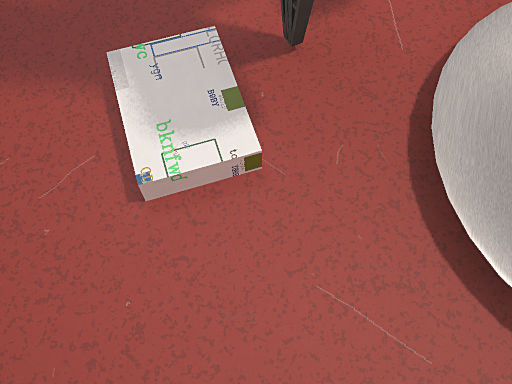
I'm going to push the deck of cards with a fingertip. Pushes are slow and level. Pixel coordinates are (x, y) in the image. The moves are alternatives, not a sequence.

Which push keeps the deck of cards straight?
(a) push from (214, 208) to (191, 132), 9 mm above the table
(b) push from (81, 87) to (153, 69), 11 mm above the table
(a)
